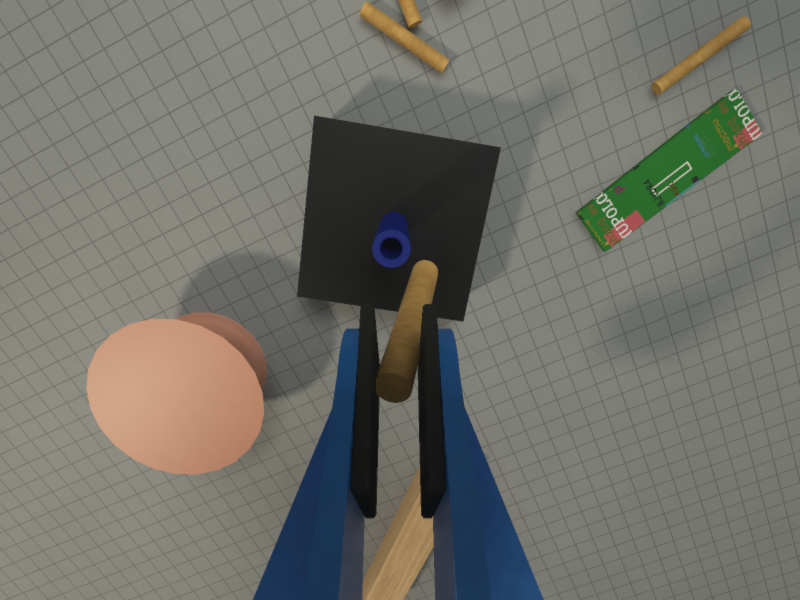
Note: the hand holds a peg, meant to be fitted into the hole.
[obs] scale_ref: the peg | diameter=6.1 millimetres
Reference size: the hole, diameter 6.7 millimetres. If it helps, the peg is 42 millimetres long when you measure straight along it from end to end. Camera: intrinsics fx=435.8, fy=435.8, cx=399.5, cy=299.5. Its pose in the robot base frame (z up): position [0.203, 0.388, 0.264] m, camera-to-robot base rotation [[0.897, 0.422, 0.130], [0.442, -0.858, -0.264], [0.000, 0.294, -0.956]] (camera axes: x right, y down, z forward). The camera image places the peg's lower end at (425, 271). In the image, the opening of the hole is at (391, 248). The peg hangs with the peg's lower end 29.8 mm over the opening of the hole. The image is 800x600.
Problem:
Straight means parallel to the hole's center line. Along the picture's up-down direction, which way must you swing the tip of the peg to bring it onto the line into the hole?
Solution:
Downward
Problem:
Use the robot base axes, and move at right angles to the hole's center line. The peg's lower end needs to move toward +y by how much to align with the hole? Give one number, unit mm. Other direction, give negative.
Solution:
-3.8
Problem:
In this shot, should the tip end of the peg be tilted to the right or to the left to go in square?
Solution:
It should be tilted to the left.
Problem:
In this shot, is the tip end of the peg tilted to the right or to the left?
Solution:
It's tilted to the right.
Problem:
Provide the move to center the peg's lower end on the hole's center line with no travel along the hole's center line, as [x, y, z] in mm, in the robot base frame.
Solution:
[-7.8, -3.8, 0.0]
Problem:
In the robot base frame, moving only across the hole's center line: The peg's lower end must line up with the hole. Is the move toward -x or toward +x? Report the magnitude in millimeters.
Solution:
7.8 mm -x
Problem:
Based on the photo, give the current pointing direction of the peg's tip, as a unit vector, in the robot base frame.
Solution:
[0.06, 0.27, -0.96]
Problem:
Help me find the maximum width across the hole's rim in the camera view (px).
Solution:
22
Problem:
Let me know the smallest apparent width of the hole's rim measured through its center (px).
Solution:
21
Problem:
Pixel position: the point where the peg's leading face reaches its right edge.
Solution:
(438, 272)
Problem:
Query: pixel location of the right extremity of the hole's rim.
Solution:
(402, 248)
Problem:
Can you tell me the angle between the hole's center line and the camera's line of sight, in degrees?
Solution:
10
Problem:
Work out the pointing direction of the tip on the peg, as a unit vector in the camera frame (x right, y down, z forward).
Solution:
[0.17, -0.49, 0.85]
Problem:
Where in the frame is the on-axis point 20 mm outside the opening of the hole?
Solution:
(390, 262)
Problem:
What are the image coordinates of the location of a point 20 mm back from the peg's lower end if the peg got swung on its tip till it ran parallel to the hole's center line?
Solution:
(431, 295)
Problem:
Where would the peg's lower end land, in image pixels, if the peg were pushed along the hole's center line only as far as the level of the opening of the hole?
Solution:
(419, 249)
